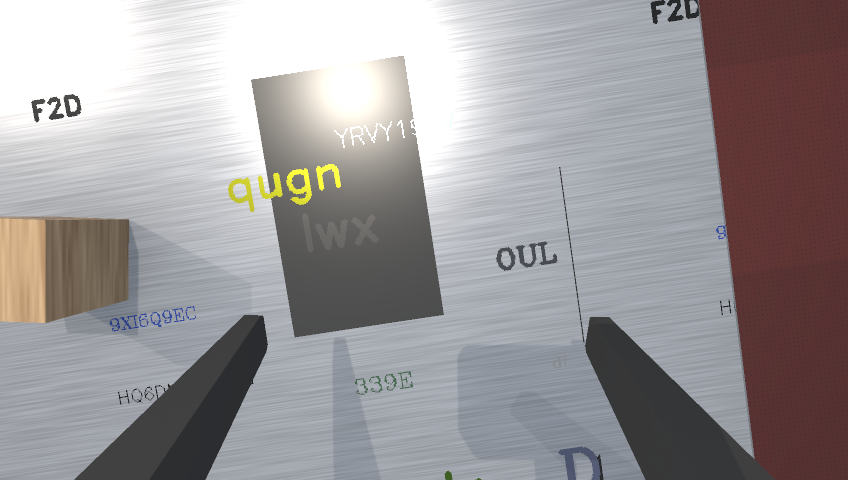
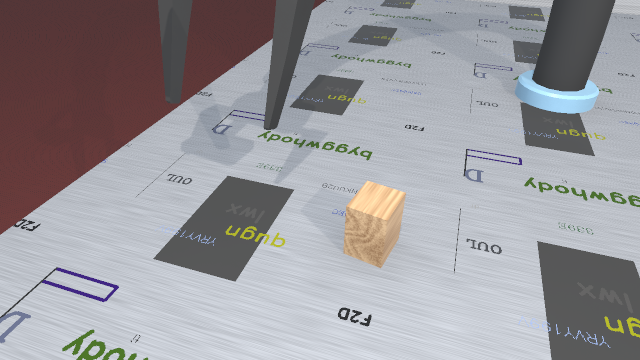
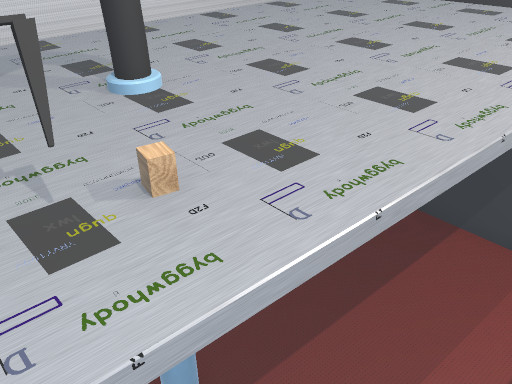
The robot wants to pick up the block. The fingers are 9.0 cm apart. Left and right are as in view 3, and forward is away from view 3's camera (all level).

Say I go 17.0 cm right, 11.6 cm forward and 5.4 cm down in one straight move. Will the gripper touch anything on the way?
Yes.
